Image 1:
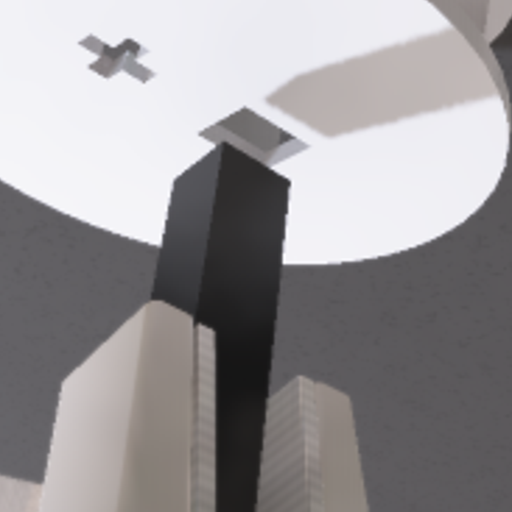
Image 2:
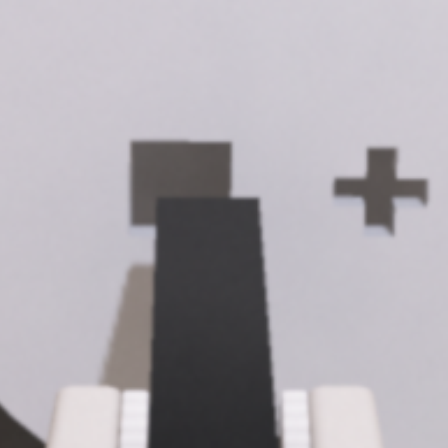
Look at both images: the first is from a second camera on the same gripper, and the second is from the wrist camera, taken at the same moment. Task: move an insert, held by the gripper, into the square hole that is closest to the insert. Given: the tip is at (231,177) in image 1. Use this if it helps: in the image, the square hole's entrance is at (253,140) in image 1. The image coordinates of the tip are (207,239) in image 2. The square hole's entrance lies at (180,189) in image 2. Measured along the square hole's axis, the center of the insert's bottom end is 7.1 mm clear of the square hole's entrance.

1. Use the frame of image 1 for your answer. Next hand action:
Swing the insert's rear end 5° left and 10° farther from the camera, pivoting on its tip. Move the insert 1.2 mm right and 3.1 mm farther from the camera. Then slide it straight in.
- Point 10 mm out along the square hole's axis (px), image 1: (233,217)
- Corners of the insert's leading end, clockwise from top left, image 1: (173,177), (223,138), (291,178), (239,215)
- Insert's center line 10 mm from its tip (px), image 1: (220,253)
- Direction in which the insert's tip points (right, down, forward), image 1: [0.13, -0.70, 0.70]
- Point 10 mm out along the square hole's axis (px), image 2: (178,228)
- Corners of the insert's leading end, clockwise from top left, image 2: (156,195), (259,195), (257,281), (157,281)
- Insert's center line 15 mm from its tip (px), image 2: (209,341)
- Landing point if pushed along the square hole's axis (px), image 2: (208,210)
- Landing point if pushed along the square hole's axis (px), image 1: (246,123)
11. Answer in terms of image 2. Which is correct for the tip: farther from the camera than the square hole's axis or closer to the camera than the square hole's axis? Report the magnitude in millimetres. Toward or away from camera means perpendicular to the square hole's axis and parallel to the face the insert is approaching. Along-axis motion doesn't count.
2.0 mm farther
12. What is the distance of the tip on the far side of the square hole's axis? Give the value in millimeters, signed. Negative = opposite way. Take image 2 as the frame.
2.0
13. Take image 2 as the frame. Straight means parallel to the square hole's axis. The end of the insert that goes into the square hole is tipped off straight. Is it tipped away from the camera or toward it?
toward
